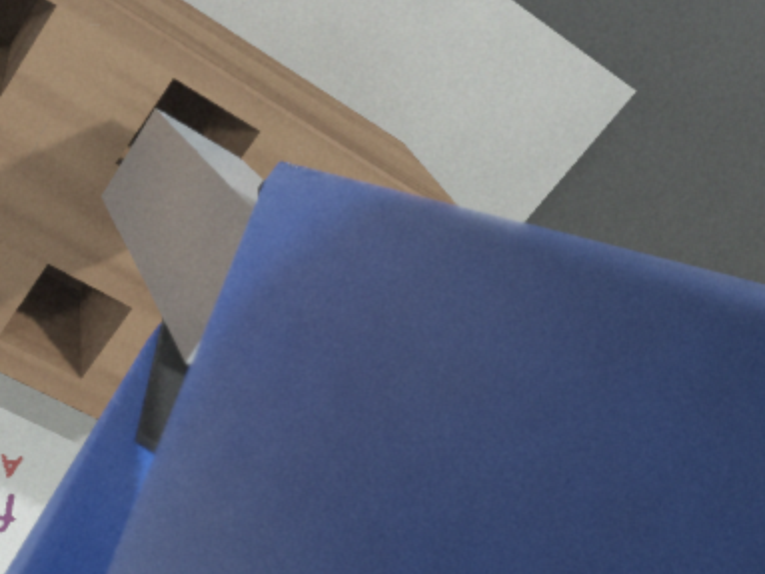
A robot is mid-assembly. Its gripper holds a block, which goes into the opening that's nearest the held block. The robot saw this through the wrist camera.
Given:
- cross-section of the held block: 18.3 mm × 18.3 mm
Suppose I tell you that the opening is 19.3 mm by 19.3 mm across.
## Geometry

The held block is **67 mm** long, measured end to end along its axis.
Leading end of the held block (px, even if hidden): (170, 176)
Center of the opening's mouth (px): (188, 147)
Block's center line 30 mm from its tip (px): (213, 230)
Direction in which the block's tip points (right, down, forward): [-0.21, -0.29, 0.93]
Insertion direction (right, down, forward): [-0.08, -0.41, 0.91]
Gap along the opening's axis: 5.4 mm
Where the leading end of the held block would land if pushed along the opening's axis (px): (167, 164)
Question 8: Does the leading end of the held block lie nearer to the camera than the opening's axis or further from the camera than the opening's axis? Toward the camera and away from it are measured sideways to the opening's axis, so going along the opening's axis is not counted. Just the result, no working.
Further
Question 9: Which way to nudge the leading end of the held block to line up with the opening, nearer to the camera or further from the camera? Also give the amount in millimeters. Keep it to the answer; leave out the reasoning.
Nearer, 2.2 mm
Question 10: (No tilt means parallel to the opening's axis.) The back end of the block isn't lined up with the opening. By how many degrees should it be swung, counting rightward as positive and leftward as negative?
-9°
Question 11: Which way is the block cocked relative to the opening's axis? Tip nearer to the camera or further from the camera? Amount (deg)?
Further, 5 degrees
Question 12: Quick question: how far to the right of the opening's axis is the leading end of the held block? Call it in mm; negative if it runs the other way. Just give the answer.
-4.5
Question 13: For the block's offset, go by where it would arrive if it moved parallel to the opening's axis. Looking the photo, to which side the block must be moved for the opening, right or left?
Right
